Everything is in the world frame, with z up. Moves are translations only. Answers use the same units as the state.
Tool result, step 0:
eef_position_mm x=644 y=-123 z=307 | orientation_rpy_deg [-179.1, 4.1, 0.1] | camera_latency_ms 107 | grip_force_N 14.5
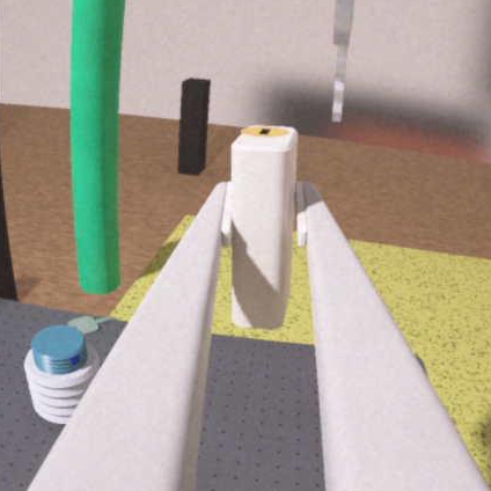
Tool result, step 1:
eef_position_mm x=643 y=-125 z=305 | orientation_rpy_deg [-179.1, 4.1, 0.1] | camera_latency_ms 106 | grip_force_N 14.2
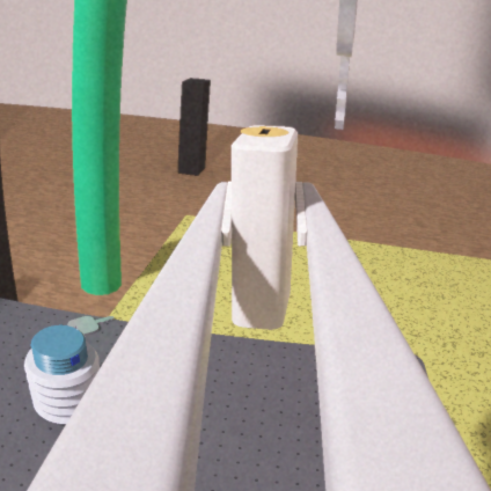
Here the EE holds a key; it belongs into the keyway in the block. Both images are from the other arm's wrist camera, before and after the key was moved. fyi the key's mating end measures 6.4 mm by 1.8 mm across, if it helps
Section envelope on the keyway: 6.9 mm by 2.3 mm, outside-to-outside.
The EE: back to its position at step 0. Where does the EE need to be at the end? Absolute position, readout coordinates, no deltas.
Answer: x=644 y=-123 z=307
